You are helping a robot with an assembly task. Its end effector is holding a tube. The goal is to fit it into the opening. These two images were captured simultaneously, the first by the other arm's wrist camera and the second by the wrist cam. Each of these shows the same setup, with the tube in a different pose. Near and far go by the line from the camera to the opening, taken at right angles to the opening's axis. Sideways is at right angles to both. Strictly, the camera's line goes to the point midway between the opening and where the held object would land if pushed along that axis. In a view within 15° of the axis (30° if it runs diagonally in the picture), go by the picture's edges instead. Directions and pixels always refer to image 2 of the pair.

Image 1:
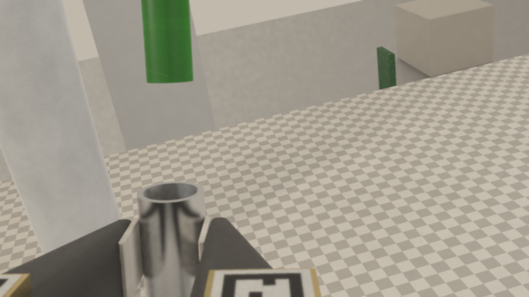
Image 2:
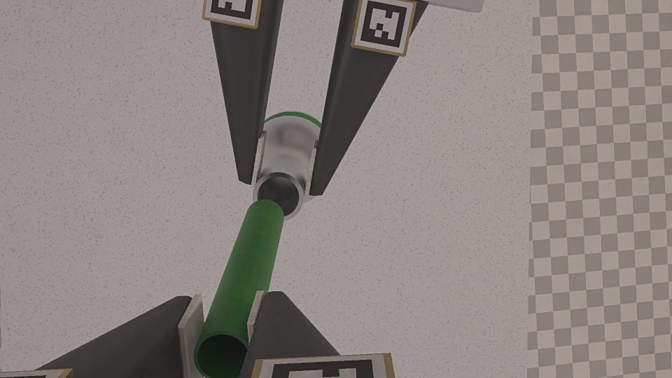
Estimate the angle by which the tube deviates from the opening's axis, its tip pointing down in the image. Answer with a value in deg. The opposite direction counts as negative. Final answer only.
-3

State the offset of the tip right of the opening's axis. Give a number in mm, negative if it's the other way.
-2

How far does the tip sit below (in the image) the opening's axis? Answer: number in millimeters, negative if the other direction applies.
-1

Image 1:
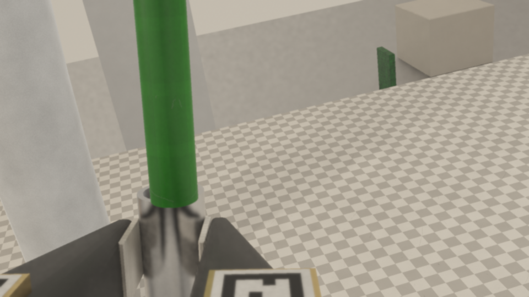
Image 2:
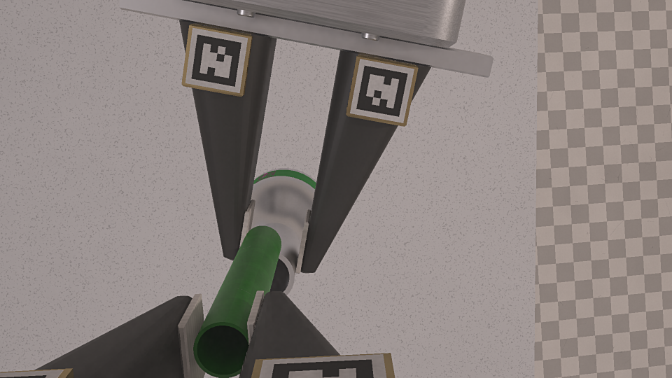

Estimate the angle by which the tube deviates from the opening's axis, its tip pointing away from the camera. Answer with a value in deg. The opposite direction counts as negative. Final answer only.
2

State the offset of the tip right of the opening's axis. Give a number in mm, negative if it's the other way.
-4

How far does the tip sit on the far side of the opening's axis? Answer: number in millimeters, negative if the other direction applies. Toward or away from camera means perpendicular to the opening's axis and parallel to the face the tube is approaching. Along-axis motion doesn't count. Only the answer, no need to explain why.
-10

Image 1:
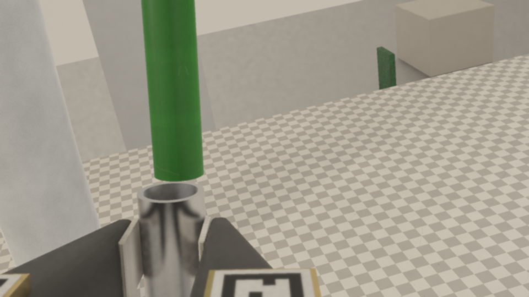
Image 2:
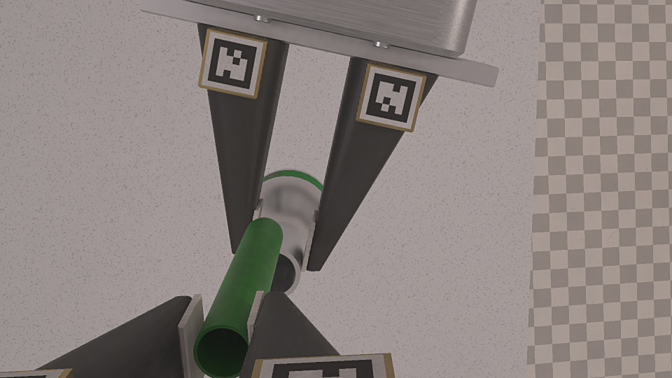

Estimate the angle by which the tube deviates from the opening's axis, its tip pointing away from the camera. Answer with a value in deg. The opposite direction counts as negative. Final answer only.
0

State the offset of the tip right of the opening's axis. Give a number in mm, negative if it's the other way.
-6

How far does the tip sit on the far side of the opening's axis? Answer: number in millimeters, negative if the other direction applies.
-13

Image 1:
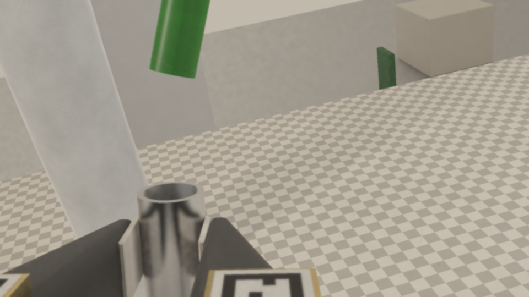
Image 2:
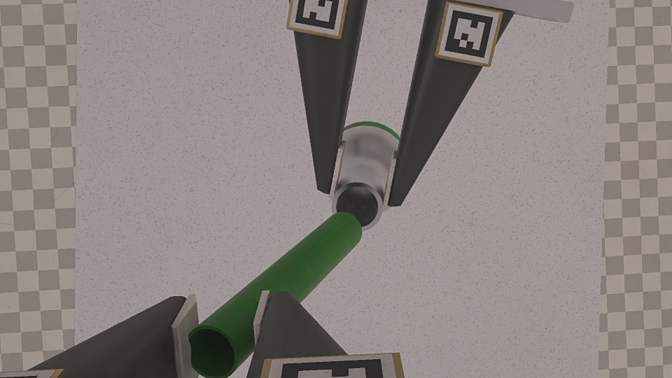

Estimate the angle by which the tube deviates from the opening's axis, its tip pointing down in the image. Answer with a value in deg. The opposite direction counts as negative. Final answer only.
-2

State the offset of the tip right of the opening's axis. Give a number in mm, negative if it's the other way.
-2

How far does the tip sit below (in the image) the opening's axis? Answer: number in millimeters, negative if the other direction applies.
0

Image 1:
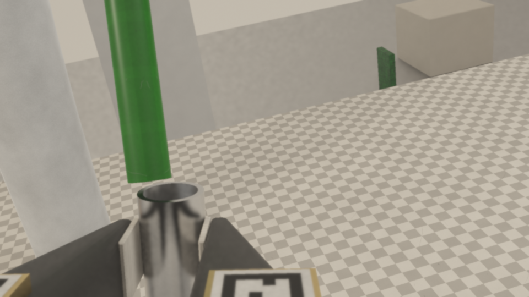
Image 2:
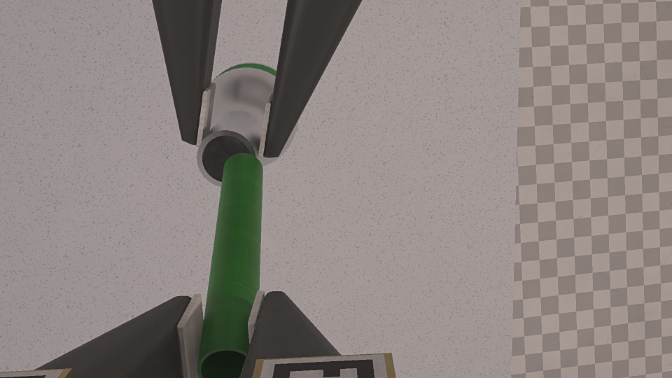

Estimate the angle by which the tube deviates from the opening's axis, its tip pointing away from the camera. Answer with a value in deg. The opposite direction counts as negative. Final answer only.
-11

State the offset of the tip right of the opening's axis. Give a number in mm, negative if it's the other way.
6

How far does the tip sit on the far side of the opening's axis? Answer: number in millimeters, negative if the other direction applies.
0
